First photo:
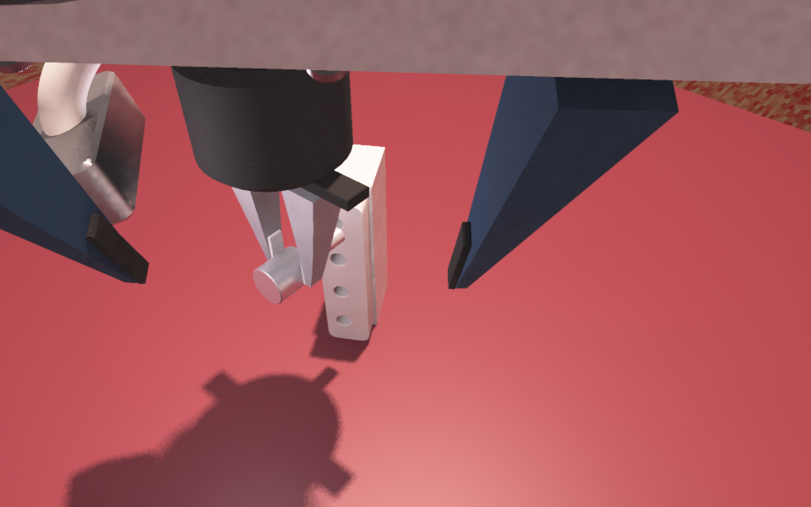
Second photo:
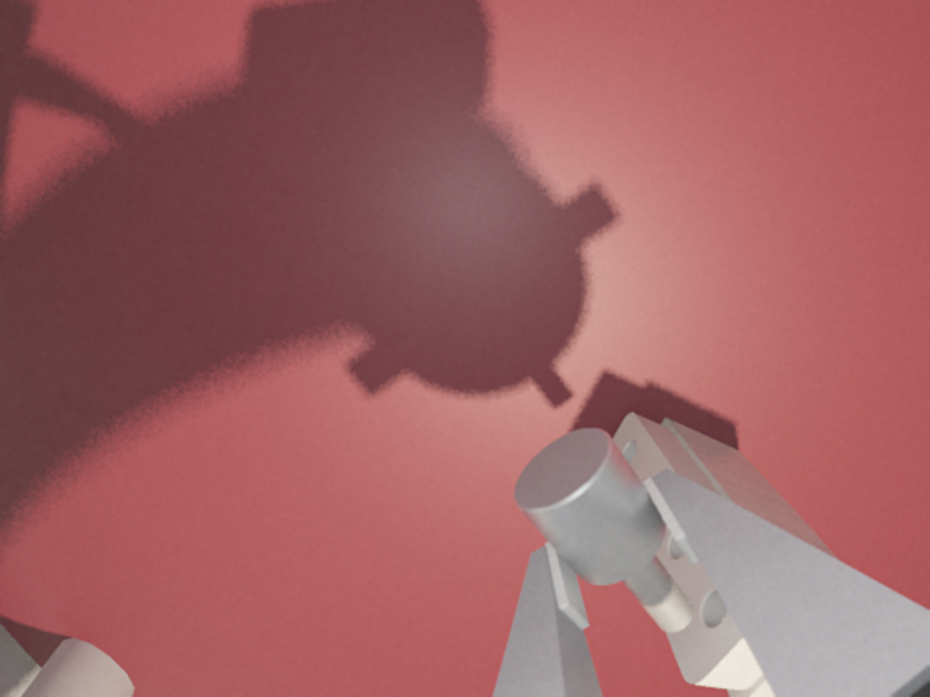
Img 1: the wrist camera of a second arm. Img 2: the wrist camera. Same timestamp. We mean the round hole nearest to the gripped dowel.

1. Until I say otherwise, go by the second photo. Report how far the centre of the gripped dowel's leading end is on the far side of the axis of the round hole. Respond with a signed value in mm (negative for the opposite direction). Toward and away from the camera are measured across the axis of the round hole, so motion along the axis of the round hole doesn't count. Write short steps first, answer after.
The second photo: tip at (675, 616), round hole at (713, 607)
The first photo: tip at (338, 234), round hole at (334, 224)
Let g be the gap along the axis, d the offset away from the second photo's camera, and s the offset downward in the second photo
s ≈ 4.0 mm
In the second photo it looks 7.9 mm out along the axis: 0.76 g + 0.66 d - 0.01 s = 7.9
In the first photo it looks 4.2 mm across the axis (right is positive): 0.82 d + 0.57 s = 4.2
Solving: g = 8.4 mm, d = 2.3 mm
Answer: 2.3
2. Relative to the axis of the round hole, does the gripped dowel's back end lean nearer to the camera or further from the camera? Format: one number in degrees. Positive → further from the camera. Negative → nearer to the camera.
-18
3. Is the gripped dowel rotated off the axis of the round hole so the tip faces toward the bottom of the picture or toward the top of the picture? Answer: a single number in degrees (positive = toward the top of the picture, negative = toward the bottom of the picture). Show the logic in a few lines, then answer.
Tip at (675, 616)
50 mm back along its center line: (566, 474)
If it were straight, that would be at (477, 557)
The difference has a component of 102.1 px toward the top of the picture
At about 5.27 px/mm, that's 102.1 / 5.27 = 19.4 mm
Its back end leans asin(19.4 / 50) = 23° that way, so its tip points toward the bottom of the picture
Answer: -23
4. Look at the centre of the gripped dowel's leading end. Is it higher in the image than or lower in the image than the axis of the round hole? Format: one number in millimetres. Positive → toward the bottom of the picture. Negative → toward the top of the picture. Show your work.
Tip at (675, 616), round hole at (713, 607)
Gap along the axis ≈ 8.5 mm
Pushed straight in, it lands at (702, 622)
Its miss has a component of 16.9 px toward the bottom of the picture
Scale that way ≈ 4.18 px/mm
Offset = 16.9 / 4.18 = 4.0 mm
Answer: 4.0
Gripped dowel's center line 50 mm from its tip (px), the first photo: (269, 284)
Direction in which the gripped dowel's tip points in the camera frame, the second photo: [0.60, 0.77, 0.23]
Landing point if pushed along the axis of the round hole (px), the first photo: (342, 224)
